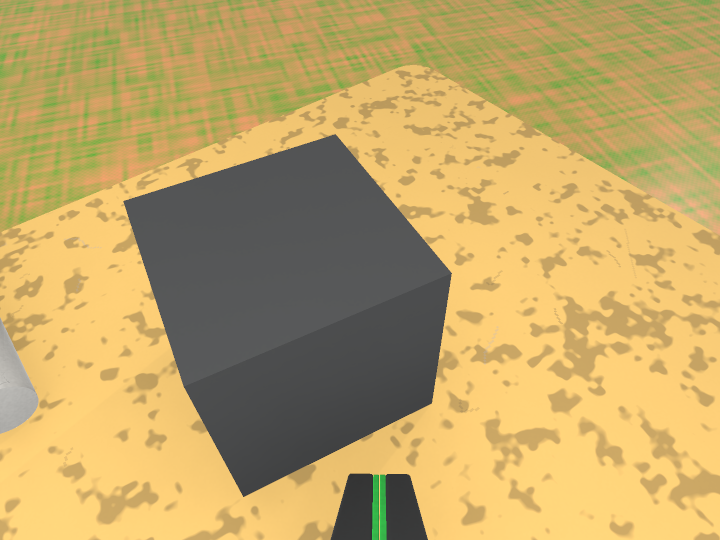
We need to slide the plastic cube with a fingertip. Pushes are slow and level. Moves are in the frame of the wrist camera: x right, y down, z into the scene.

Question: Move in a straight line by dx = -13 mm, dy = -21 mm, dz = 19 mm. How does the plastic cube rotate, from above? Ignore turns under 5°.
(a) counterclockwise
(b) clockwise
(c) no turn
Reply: c

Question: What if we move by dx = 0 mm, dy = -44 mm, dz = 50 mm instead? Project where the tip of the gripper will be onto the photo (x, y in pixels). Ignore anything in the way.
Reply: (373, 294)

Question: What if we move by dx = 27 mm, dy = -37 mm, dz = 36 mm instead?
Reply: (469, 321)
